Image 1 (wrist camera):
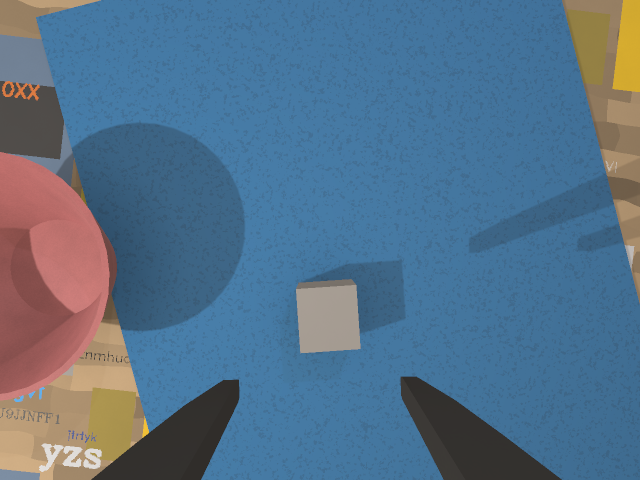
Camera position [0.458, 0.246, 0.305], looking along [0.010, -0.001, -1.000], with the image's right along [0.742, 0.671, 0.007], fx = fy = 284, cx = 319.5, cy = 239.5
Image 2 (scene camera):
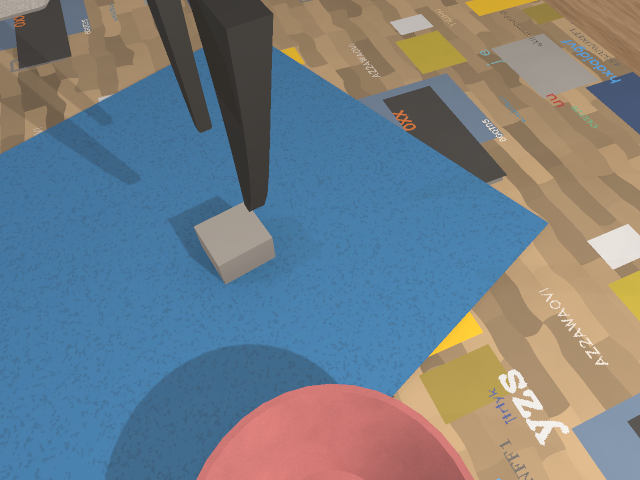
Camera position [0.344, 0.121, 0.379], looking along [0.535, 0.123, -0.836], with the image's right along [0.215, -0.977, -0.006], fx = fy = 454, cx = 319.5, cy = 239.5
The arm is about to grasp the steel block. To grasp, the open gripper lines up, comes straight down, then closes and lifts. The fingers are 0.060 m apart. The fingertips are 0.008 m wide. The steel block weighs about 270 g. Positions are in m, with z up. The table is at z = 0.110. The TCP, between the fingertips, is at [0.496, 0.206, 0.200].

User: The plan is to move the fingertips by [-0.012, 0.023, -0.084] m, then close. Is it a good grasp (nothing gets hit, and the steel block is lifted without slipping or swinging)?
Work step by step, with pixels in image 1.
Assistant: Open fingertips: [283, 283] and [373, 282]
Their height above the table: 0.005 m
Way in: clear.
The fingers overlap it by 0.019 m from their tips.
Width at the pads: 0.035 m
Once gripped, the pads press on it head-on.
Weight: about 270 g
Center of mass: [327, 313], 0.019 m horizontally from the middle of where it's gripped
The pads can hold that.
Answer: Yes.

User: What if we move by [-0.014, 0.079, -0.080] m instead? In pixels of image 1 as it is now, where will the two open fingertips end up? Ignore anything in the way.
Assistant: [338, 220] and [430, 218]

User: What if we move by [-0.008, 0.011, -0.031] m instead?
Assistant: [259, 326] and [384, 323]
